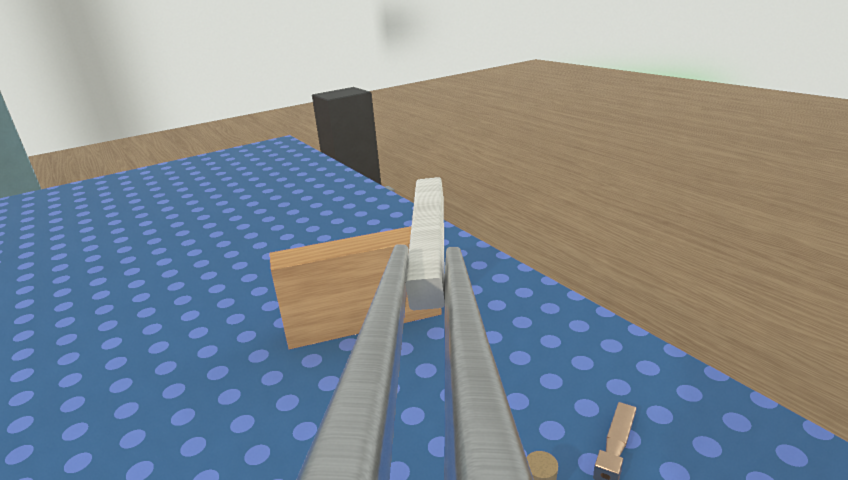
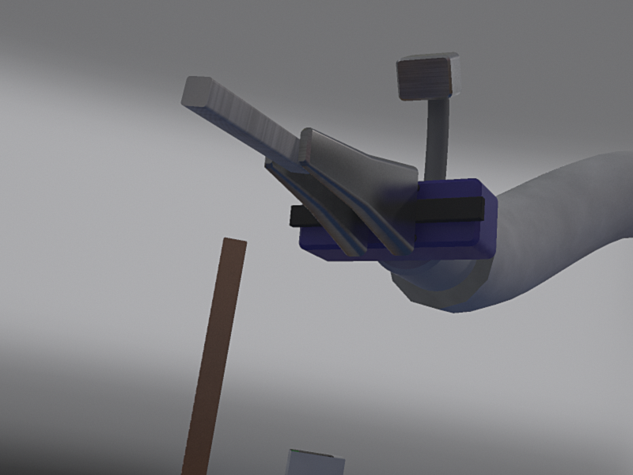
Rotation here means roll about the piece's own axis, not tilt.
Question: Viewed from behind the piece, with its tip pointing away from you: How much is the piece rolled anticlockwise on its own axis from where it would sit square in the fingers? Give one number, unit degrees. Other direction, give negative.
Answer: 9.0
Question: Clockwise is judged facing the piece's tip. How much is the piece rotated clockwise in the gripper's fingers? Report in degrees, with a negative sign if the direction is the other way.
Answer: 9.0
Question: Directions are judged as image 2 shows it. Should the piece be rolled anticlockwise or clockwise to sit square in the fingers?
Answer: Anticlockwise
